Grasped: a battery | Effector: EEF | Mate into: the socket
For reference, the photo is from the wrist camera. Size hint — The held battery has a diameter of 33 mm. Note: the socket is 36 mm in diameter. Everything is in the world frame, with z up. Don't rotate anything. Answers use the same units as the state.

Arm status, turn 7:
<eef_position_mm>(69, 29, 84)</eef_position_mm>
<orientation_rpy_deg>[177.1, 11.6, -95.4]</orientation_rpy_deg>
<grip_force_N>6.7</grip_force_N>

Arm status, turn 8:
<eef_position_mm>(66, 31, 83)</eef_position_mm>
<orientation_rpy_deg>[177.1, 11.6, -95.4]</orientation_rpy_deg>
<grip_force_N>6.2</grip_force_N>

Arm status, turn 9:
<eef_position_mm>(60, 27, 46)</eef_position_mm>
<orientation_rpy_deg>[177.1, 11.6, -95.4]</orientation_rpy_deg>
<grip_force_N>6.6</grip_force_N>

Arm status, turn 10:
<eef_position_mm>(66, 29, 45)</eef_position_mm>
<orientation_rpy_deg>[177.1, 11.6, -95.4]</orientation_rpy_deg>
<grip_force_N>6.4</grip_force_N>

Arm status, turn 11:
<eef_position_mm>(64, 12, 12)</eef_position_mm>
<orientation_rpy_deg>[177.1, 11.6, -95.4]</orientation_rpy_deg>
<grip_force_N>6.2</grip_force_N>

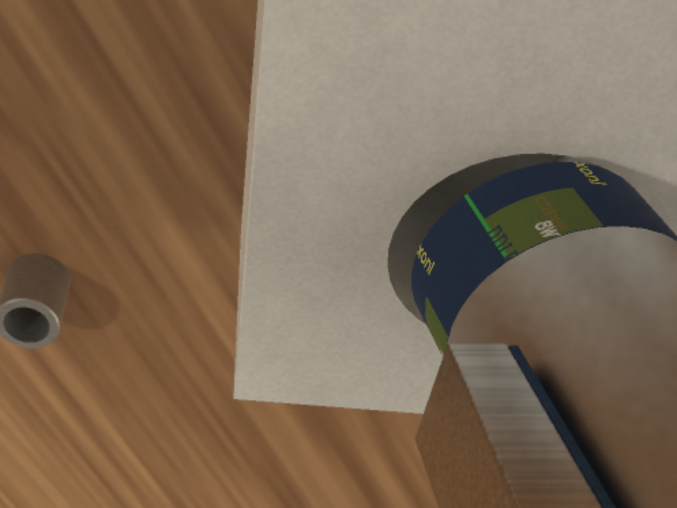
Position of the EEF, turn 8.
(66, 31, 83)
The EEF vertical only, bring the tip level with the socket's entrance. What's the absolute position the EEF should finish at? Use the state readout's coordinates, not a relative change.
(64, 12, 7)
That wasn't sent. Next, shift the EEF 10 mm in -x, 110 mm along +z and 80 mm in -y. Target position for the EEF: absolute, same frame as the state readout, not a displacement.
(54, -68, 122)
